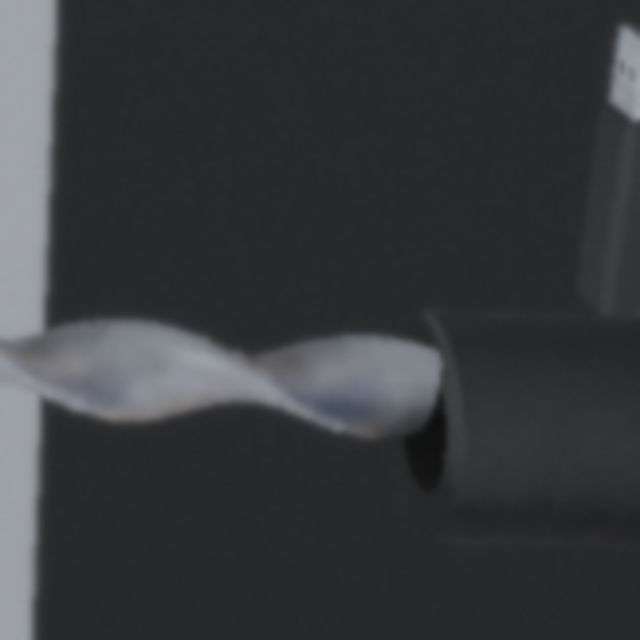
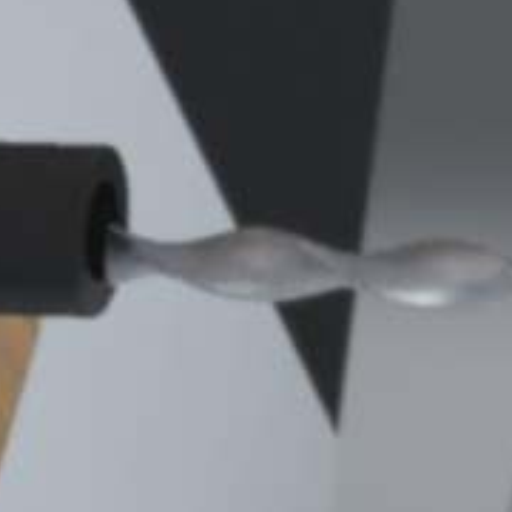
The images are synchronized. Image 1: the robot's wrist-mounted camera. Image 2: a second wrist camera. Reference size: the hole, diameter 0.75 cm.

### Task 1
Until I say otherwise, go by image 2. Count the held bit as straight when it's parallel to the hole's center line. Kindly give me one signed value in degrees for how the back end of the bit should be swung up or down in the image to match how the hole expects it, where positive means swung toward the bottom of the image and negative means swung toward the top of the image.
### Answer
-2°

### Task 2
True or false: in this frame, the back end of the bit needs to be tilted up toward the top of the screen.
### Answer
True

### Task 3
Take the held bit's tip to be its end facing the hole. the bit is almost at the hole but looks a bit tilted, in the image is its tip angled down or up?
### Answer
its tip is angled up.

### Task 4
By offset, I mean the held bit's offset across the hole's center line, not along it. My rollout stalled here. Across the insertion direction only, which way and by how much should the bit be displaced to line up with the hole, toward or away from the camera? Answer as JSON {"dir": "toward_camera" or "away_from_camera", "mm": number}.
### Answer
{"dir": "toward_camera", "mm": 2}

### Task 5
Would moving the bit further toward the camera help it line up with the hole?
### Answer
Yes

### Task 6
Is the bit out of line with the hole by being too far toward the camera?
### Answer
No

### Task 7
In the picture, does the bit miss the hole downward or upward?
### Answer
It misses downward in the picture.

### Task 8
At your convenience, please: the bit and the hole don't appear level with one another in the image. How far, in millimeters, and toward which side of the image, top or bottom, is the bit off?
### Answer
Toward the bottom, 2 mm

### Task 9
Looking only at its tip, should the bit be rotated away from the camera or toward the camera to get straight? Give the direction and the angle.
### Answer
Away from the camera, 2°

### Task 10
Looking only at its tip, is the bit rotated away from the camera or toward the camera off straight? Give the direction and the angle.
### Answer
Toward the camera, 2°
